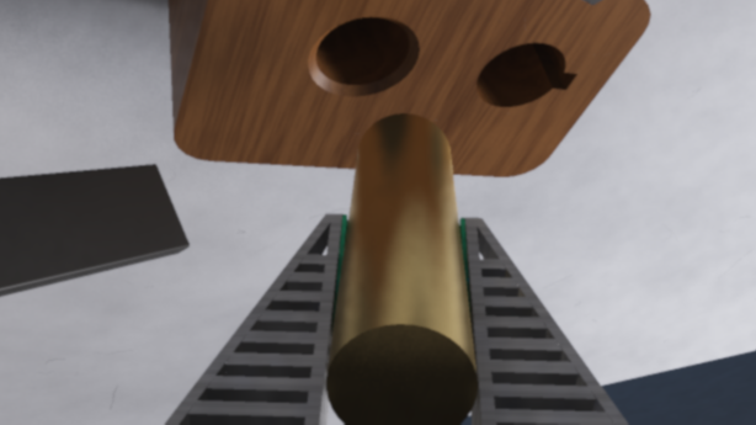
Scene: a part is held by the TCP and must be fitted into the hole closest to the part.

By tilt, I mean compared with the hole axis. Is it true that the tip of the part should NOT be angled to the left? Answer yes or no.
no
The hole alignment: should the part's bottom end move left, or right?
left
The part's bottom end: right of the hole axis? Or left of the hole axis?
right
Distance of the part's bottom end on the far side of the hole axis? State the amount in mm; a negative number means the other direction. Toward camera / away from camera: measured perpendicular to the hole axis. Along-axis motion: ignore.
8.9
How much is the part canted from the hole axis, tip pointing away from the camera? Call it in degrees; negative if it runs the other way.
29.7
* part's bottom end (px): [404, 156]
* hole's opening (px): [364, 58]
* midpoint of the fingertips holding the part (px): [403, 223]
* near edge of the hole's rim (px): [355, 25]
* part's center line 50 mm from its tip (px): [402, 285]
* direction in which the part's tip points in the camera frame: [0.01, -0.35, 0.94]
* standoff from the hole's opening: 24.1 mm
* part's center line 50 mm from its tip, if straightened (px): [462, 368]
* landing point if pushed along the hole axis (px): [382, 79]
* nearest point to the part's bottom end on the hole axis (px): [385, 136]
